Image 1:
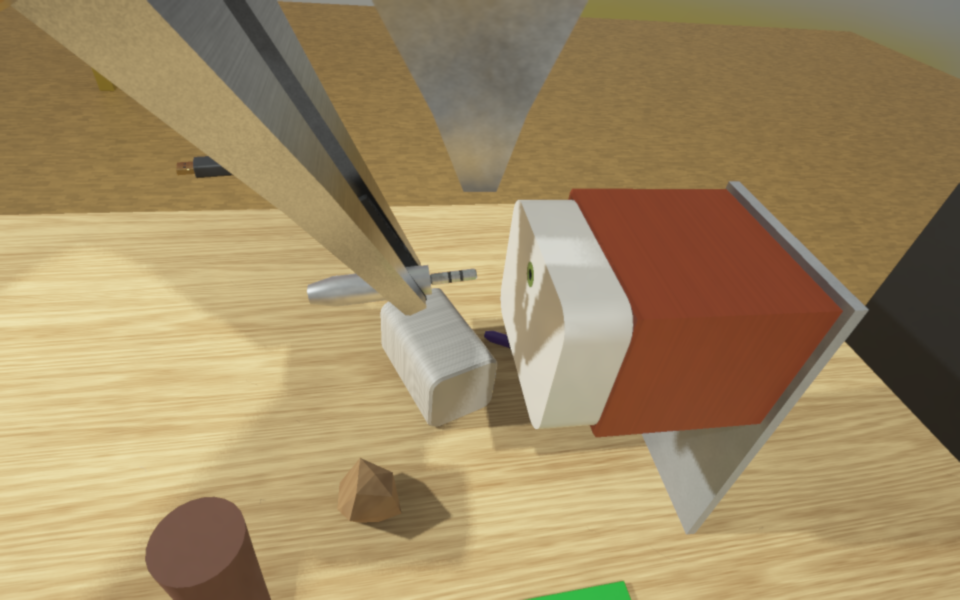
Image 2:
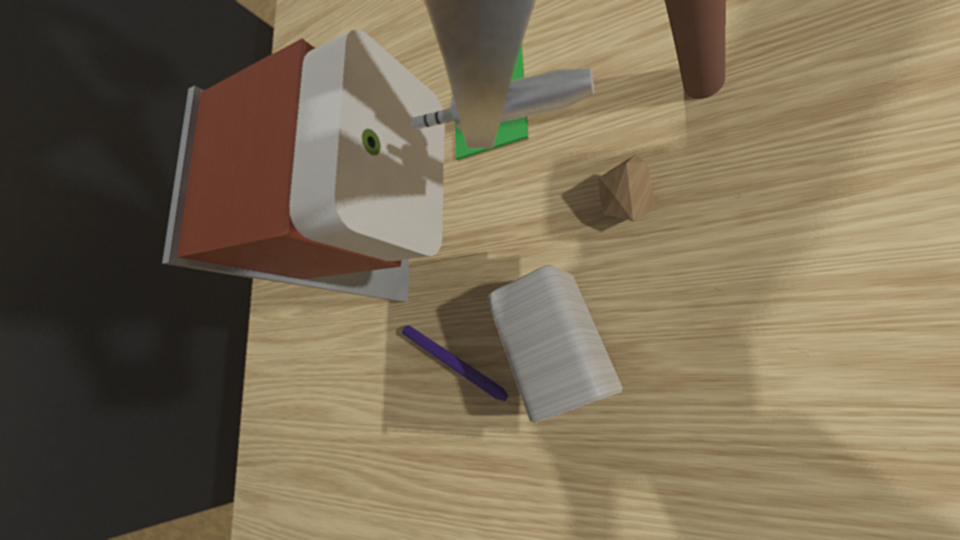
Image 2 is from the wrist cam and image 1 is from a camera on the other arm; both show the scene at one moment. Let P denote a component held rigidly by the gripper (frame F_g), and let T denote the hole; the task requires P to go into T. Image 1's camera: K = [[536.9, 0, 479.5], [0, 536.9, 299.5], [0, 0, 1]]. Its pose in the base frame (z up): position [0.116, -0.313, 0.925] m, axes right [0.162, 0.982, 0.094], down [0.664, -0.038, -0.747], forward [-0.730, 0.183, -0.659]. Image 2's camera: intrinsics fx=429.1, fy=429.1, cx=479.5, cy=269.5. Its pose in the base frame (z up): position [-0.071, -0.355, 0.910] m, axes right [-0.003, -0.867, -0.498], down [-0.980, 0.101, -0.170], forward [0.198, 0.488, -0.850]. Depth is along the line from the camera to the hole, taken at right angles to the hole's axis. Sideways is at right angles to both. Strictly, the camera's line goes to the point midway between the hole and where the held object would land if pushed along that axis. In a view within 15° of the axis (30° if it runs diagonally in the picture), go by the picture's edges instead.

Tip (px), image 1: (476, 273)
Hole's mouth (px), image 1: (530, 274)
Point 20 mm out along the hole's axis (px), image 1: (466, 276)
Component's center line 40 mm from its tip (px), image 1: (341, 290)
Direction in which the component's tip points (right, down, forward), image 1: [0.99, -0.13, 0.10]
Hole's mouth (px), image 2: (371, 142)
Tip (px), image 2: (413, 123)
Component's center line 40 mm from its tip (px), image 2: (554, 90)
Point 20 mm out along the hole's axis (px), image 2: (424, 124)
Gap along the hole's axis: 17.0 mm
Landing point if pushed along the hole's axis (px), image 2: (368, 138)
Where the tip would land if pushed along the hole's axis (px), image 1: (531, 272)
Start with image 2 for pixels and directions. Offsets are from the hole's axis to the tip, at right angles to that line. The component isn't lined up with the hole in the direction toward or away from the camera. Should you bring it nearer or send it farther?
Farther
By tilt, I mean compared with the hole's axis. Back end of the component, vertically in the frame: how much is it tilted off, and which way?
4°, down
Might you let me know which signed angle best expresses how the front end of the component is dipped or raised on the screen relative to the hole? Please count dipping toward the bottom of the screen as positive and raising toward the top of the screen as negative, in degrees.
-4°
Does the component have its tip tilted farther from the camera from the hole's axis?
No
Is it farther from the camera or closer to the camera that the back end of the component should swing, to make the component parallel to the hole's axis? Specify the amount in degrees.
Closer, 6°
